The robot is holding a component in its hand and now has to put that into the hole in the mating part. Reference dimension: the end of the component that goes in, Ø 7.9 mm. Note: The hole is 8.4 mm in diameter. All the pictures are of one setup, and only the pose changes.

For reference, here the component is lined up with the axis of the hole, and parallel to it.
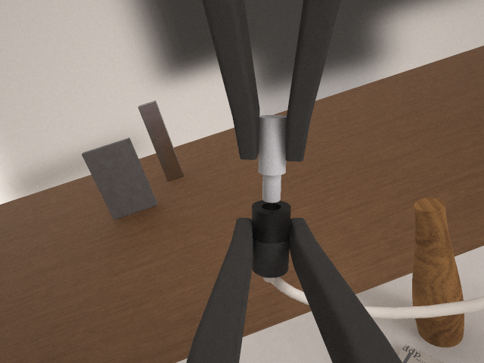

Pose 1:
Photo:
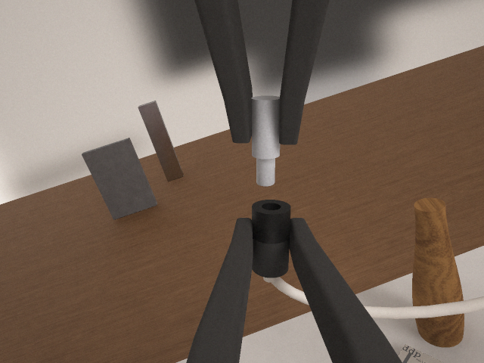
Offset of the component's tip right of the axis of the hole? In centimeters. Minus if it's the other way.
-0.27
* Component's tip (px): [265, 182]

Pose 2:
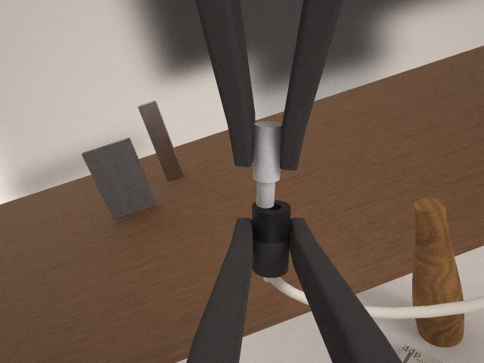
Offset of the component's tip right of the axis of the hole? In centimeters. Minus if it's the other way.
-0.27
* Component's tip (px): [265, 204]

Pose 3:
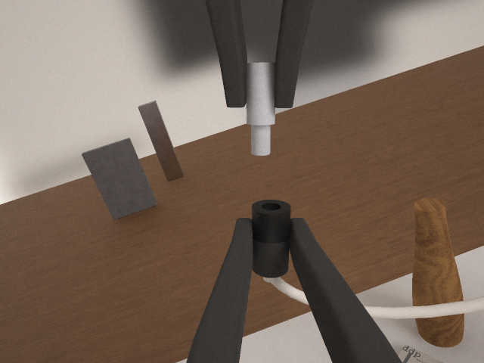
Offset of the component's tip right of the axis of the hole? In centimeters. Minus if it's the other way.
-0.49
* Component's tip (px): [260, 153]

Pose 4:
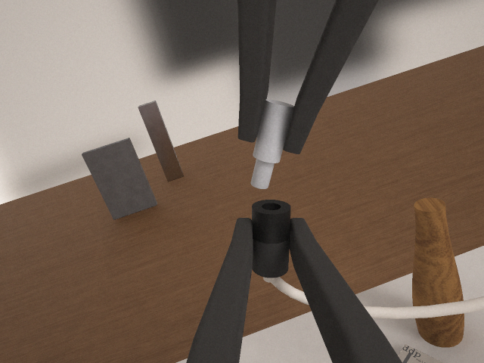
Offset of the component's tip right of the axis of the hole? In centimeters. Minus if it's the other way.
-0.53
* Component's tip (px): [259, 185]

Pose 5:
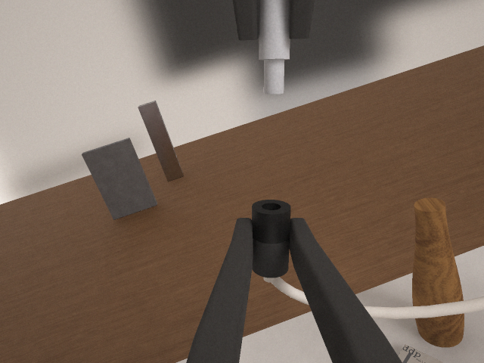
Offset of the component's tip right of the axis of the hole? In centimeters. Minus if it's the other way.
0.00
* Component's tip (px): [273, 93]

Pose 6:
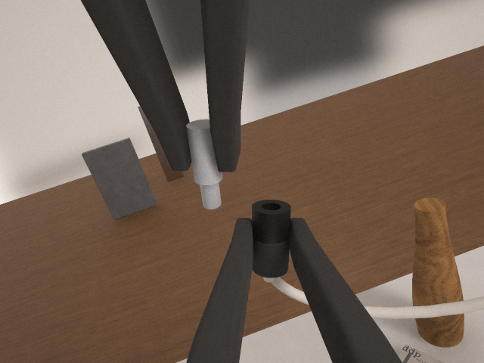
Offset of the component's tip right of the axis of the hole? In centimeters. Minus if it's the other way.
-2.56
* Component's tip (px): [212, 204]

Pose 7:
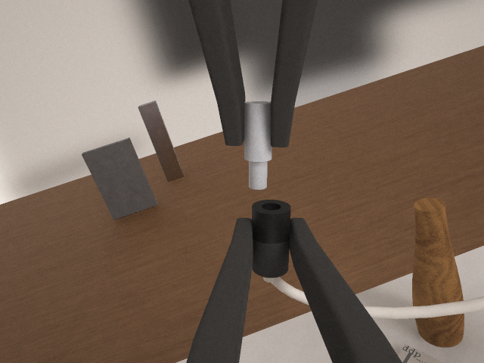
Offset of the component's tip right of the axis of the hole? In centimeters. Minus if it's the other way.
-0.60
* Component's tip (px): [257, 187]
